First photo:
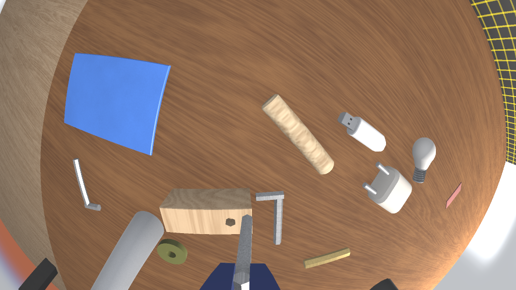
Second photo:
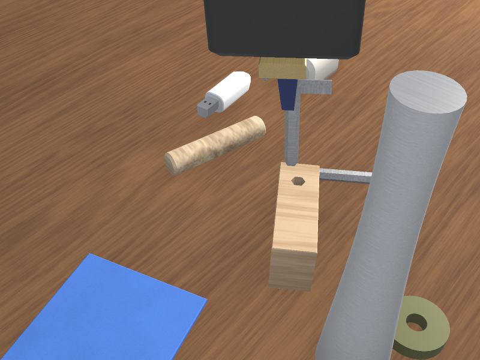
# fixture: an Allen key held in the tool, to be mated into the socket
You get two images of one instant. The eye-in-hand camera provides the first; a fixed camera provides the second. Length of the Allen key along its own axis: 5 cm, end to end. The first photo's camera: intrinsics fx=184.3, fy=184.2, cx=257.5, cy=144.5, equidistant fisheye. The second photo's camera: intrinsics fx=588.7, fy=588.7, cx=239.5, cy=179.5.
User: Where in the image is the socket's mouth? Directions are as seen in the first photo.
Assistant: [230, 222]
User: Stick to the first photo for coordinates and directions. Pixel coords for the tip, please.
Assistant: [247, 218]
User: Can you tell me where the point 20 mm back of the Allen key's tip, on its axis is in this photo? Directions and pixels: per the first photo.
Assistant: [245, 240]
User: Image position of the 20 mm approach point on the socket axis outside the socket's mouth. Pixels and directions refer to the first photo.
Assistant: [228, 244]
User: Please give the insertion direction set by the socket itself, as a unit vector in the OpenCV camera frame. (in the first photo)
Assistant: [-0.09, -0.22, 0.97]
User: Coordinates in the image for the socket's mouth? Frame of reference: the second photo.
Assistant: [298, 181]
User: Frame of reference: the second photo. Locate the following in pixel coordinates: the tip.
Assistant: [291, 162]
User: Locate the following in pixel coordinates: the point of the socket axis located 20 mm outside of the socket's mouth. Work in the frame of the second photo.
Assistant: [302, 149]
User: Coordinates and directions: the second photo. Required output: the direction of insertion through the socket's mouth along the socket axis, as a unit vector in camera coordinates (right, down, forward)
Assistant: [-0.02, 0.73, 0.68]
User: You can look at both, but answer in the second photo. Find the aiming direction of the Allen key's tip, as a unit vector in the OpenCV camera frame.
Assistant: [0.05, 0.68, 0.73]
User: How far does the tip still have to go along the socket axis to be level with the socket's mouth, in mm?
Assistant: 2.5 mm
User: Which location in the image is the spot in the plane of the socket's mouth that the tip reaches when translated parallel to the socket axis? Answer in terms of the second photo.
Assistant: [290, 166]
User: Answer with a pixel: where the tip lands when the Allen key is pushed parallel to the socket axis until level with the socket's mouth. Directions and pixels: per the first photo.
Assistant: [247, 216]
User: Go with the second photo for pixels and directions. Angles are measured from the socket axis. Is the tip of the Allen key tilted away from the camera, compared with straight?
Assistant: Yes
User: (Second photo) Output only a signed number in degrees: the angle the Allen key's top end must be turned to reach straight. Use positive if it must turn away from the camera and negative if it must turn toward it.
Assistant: 4.6
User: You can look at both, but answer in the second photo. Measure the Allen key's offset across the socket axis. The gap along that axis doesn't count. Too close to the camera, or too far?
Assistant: Too far.
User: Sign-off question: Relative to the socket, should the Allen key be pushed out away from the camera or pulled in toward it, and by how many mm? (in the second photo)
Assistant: In toward the camera, 10.2 mm
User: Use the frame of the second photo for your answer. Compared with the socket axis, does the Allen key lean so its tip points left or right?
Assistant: Right
